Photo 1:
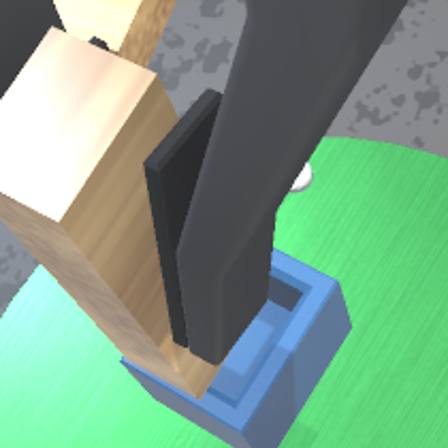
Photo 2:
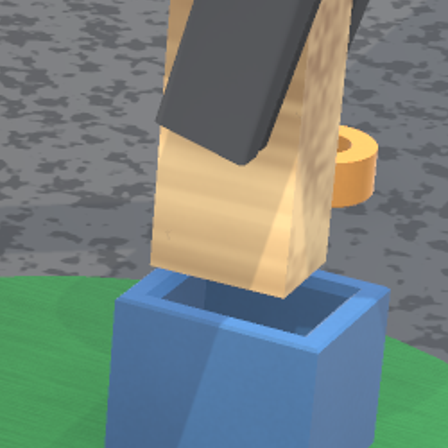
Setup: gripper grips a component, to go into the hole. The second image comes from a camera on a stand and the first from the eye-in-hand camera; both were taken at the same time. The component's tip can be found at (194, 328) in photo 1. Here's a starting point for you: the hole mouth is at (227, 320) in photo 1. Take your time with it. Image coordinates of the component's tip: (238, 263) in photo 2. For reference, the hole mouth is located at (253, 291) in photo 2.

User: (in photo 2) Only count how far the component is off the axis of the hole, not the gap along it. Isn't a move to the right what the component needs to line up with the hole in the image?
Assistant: Yes
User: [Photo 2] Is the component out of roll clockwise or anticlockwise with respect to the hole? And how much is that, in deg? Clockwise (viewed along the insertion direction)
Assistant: anticlockwise, 1 degree
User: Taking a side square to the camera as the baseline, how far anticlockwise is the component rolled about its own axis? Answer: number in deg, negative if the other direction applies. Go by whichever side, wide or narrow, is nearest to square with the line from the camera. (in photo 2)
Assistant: -22
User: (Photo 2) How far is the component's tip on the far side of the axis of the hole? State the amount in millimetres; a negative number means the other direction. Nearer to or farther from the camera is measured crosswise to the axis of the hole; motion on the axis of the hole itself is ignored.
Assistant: 4.2
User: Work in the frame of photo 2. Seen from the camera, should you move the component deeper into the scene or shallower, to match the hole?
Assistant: Shallower
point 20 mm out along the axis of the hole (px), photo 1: (198, 271)
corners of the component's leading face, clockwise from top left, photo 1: (189, 259), (263, 297), (200, 400), (126, 358)
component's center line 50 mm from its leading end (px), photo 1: (94, 178)
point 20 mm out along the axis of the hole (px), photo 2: (268, 136)
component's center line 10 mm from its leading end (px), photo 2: (244, 187)
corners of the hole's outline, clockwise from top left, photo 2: (157, 293), (208, 253), (349, 289), (301, 331)
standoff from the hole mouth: 1.6 mm
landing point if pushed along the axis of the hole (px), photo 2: (237, 276)
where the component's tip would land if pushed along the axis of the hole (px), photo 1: (196, 331)
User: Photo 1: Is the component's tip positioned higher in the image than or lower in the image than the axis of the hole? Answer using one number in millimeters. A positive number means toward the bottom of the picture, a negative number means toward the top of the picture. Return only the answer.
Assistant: 1.3
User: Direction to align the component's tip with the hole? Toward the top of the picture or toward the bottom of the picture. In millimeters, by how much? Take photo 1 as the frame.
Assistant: up, 1.3 mm
